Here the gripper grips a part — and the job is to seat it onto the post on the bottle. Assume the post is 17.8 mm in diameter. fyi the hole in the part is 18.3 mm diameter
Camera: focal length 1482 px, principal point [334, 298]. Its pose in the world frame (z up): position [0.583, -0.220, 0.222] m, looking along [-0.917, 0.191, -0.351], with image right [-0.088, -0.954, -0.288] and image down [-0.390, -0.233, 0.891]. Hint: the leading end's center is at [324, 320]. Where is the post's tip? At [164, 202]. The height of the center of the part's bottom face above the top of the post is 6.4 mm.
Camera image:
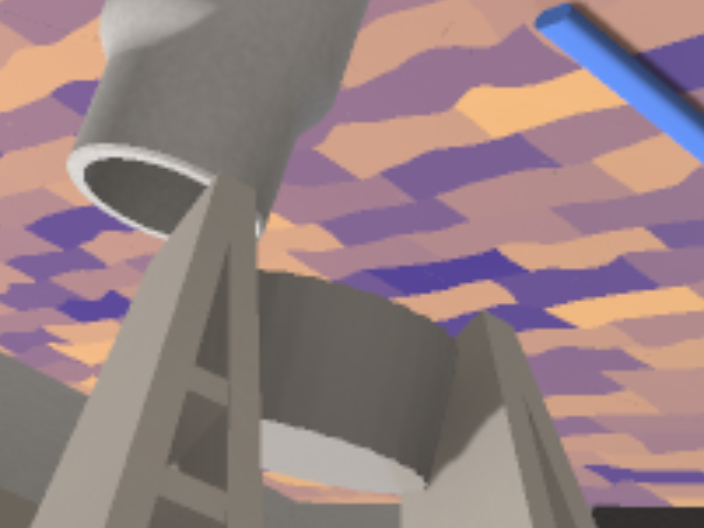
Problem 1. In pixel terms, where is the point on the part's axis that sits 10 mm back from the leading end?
[295, 434]
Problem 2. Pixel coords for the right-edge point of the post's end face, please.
[262, 236]
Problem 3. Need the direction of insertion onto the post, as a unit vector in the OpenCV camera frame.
[0.29, -0.89, 0.35]
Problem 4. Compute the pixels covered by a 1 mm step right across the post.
11.7
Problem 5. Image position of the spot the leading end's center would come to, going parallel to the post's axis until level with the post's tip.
[346, 252]
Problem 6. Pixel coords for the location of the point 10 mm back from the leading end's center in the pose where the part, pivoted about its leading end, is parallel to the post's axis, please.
[288, 430]
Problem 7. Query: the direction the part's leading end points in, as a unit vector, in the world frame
[0.08, 0.04, -1.00]
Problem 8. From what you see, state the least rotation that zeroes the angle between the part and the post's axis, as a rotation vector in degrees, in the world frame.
[-2, 5, 0]
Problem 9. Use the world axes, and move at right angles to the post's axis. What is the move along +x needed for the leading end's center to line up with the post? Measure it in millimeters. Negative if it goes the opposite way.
+1.6
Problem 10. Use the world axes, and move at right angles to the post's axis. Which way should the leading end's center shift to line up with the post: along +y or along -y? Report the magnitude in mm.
+y, 16.2 mm
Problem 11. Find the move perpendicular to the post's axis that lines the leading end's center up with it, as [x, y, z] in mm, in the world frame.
[1.6, 16.2, 0.0]
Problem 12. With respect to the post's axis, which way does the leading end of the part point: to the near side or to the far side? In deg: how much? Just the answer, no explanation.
Near side, 4°
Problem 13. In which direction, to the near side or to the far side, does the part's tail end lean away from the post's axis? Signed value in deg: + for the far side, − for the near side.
+4
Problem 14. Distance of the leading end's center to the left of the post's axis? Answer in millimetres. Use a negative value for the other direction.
-16.0
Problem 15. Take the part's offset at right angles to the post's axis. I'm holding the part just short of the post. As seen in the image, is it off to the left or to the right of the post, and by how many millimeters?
To the right, 16.0 mm
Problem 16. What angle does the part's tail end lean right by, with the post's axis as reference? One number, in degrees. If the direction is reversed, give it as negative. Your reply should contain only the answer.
+4
